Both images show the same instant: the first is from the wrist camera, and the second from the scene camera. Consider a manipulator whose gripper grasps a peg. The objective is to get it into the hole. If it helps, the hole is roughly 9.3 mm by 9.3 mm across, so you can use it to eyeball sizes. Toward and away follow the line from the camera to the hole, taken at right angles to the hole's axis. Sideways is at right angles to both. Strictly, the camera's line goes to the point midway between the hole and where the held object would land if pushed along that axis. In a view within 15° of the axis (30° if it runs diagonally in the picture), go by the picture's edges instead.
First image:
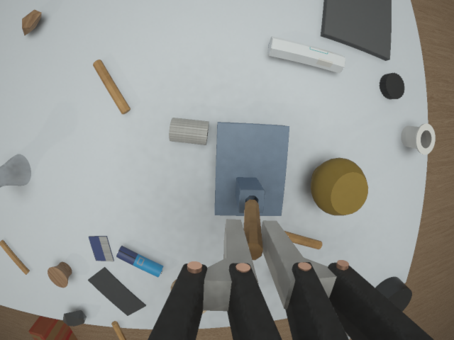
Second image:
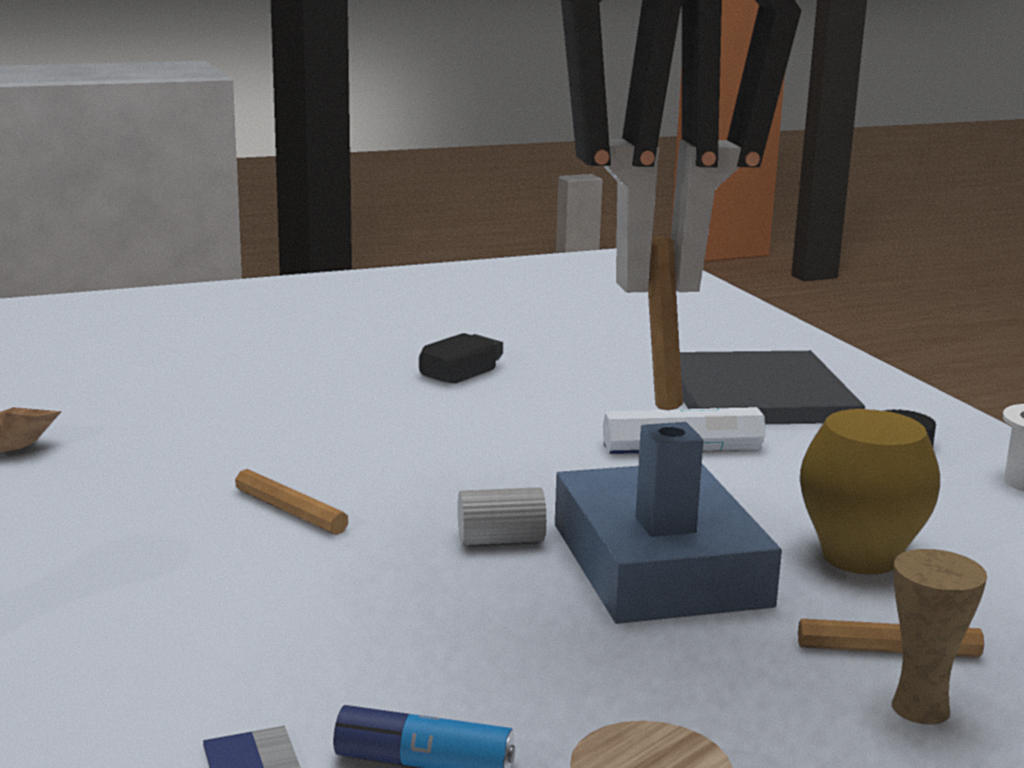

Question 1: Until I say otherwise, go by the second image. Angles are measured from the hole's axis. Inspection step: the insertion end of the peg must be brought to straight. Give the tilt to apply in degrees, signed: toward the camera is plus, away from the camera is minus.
2.5°
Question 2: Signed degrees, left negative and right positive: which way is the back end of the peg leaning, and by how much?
-6.6°
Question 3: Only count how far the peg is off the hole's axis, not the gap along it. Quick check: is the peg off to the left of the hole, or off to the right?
It's off to the left.
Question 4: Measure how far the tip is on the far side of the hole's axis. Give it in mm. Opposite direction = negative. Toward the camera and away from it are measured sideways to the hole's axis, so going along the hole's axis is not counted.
0
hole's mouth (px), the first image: x=251, y=201
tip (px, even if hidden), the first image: x=251, y=205
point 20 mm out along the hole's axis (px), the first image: x=256, y=212
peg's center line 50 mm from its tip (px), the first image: x=252, y=241
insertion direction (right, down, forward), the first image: [-0.04, -0.21, 0.98]
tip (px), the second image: x=669, y=405
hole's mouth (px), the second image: x=671, y=431
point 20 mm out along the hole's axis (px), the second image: x=675, y=377
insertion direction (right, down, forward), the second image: [-0.02, 0.94, 0.34]
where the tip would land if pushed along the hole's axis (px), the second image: x=667, y=431
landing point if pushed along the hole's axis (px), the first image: x=249, y=201
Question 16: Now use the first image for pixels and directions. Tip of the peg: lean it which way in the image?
Left
